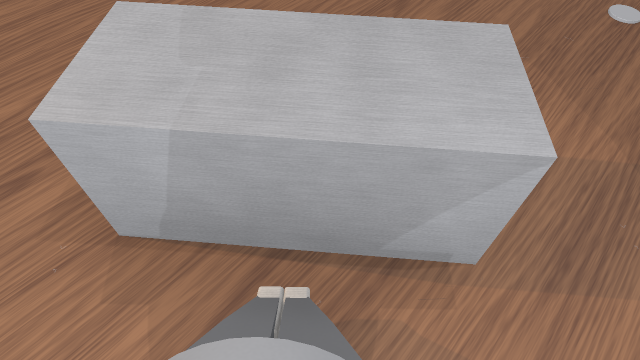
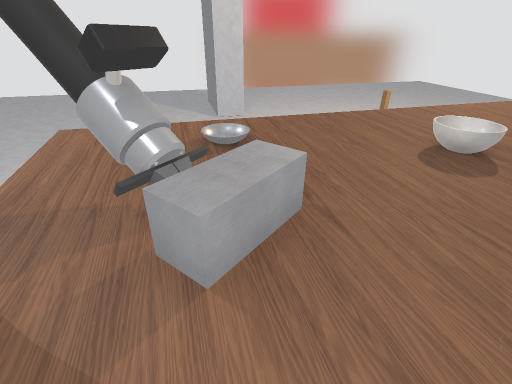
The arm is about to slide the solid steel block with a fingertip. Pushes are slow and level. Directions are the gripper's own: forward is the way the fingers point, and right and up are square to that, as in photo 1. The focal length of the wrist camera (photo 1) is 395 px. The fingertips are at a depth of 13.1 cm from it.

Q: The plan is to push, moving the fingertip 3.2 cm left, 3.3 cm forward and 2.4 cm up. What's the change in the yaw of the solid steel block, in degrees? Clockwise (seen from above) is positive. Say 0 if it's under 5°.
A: 13
